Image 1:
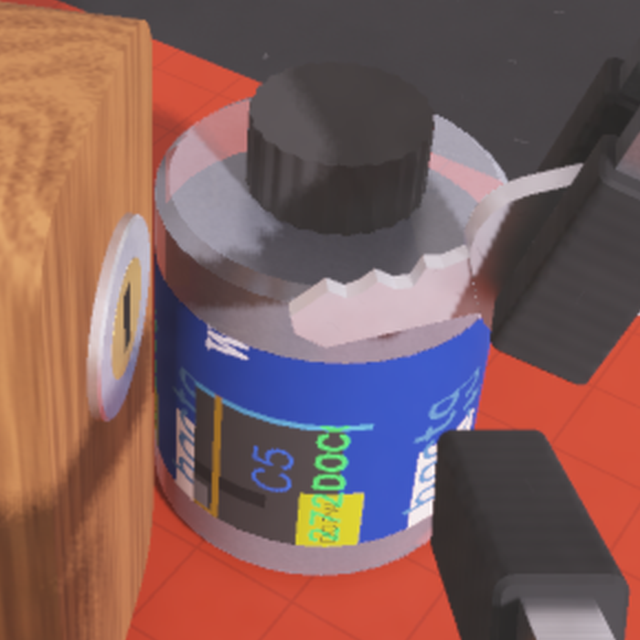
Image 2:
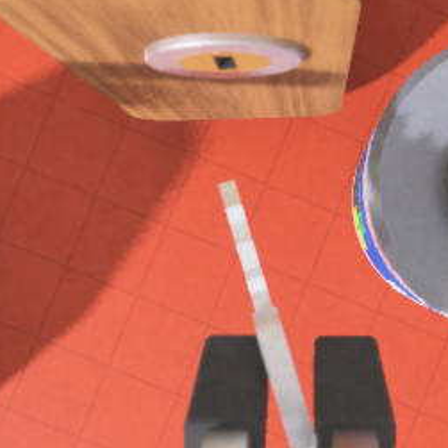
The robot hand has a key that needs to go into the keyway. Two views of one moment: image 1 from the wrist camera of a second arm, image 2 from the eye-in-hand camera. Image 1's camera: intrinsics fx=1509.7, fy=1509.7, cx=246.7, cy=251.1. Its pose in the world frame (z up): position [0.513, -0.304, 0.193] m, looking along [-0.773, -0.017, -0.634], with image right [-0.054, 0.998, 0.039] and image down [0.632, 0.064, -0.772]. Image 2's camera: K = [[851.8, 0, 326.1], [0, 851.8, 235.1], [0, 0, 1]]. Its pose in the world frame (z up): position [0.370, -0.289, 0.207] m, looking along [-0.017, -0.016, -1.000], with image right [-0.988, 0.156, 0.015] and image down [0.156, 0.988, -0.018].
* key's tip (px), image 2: (227, 184)
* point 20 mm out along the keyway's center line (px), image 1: (292, 343)
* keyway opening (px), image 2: (225, 62)
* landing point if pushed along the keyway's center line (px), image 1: (126, 293)
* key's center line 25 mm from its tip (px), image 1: (503, 270)
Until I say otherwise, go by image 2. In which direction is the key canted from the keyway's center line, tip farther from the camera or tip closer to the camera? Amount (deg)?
farther, 16°
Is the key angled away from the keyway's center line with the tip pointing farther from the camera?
yes
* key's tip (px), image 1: (291, 318)
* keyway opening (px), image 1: (126, 318)
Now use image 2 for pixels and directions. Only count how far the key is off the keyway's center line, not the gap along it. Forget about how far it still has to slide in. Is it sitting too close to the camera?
Yes
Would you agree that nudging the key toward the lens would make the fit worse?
Yes
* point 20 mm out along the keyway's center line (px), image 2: (229, 188)
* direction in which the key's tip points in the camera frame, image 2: [-0.30, -0.92, 0.26]
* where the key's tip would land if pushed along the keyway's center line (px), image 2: (223, 57)
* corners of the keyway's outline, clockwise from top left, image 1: (129, 279), (130, 338), (124, 356), (123, 296)
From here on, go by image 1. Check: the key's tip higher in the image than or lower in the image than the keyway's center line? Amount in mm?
higher, 2.9 mm
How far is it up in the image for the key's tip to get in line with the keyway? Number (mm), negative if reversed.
-2.9
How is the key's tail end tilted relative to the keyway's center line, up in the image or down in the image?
up
